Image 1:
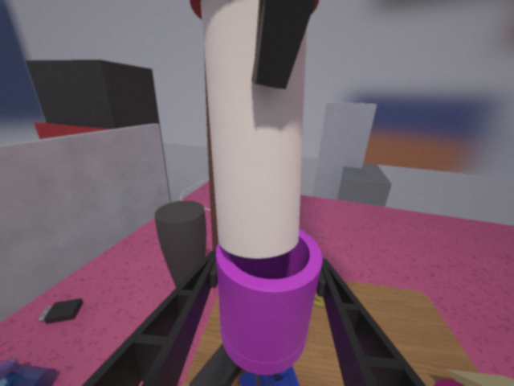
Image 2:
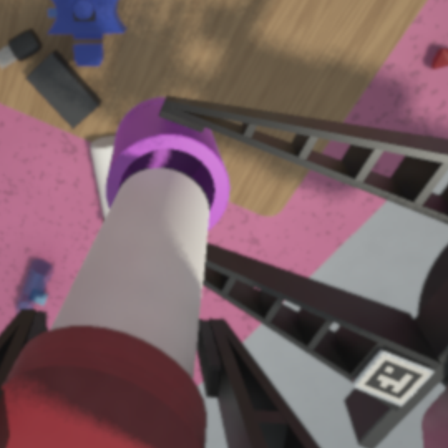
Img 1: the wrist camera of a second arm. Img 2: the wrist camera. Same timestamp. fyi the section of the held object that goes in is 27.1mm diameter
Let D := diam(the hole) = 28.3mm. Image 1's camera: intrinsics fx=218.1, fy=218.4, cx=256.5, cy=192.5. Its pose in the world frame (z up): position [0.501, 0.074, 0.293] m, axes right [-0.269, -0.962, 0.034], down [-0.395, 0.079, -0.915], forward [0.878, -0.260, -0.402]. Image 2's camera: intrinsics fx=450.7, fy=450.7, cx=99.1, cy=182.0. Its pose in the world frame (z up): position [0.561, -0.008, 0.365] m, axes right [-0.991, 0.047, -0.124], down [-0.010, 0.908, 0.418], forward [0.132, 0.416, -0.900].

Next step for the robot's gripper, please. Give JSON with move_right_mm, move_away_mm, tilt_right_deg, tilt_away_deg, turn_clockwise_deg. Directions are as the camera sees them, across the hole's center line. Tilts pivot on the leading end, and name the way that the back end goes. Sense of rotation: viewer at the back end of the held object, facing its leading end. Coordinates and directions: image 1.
{"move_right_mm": 3.8, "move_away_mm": -0.3, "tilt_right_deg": 3, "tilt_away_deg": -8, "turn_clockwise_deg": 0}
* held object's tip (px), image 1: (258, 238)
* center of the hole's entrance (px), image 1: (268, 247)
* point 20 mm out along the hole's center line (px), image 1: (272, 196)
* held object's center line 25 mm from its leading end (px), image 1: (257, 166)
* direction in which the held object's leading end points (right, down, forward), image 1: [0.02, 0.96, 0.28]
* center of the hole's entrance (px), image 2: (166, 193)
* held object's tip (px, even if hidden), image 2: (161, 209)
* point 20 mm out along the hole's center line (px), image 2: (168, 228)
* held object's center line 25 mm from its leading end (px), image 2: (147, 258)
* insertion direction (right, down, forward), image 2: [0.10, -0.42, 0.90]
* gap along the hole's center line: 3.6 mm
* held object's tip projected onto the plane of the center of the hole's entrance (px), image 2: (161, 203)
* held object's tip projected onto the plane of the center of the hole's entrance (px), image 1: (258, 246)
